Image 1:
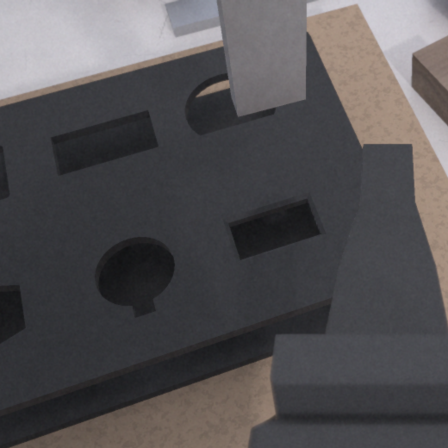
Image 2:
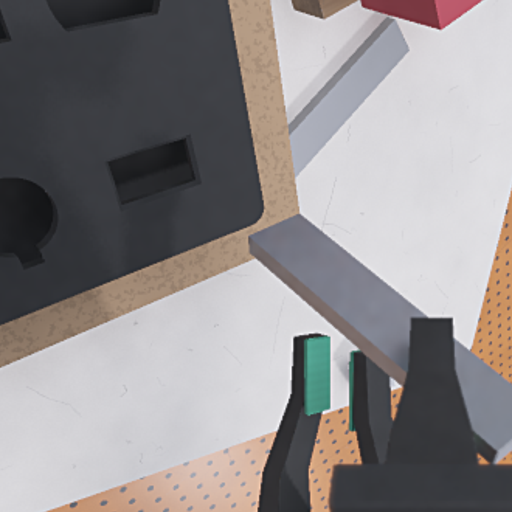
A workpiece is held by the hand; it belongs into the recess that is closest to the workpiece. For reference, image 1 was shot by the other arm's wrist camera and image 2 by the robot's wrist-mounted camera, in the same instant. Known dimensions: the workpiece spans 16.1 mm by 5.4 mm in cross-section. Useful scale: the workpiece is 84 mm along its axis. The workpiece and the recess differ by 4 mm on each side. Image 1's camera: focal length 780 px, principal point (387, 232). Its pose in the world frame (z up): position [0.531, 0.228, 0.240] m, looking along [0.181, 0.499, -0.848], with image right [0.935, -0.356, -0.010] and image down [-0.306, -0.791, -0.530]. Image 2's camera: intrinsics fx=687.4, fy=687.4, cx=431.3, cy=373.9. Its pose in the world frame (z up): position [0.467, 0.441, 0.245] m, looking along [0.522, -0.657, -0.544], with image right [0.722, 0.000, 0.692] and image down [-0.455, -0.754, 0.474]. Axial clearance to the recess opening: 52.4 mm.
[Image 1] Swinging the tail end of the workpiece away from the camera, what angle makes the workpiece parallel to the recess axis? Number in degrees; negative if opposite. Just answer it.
+12
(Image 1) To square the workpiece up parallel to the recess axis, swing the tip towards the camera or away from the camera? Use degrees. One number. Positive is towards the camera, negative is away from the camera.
+12
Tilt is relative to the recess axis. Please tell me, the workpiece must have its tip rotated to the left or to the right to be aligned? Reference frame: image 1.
To the right.
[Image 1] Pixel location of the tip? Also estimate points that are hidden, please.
(268, 99)
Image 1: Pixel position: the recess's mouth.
(274, 226)
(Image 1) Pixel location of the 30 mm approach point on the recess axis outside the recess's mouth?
(258, 163)
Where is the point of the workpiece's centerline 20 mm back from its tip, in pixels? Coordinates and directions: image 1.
(265, 48)
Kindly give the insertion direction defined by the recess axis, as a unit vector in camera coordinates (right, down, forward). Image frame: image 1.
[0.01, 0.53, 0.85]
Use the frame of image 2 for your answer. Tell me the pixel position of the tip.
(273, 231)
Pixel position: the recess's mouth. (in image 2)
(155, 172)
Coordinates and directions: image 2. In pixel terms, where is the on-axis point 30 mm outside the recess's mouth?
(208, 207)
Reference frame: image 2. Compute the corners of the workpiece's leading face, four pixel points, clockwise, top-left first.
(247, 235), (298, 212), (298, 229), (248, 252)
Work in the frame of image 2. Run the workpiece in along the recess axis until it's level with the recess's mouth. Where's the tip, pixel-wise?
(174, 168)
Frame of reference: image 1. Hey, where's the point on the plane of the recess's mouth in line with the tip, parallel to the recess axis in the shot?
(294, 221)
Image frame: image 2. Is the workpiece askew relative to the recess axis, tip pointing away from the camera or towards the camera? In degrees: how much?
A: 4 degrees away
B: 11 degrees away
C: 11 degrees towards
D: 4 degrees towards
C
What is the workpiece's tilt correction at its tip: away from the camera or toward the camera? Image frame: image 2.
The tip needs 11° away from the camera.
